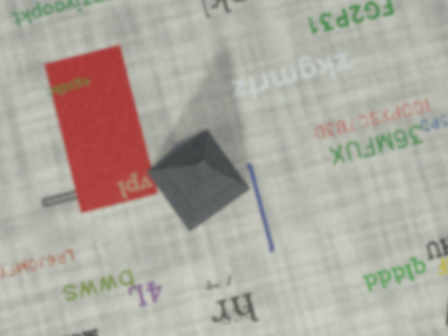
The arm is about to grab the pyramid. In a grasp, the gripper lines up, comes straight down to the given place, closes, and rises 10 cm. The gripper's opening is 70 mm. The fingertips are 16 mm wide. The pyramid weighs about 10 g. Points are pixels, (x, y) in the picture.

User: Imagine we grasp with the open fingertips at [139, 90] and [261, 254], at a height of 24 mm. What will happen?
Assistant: It's held firmly, and lifts cleanly.
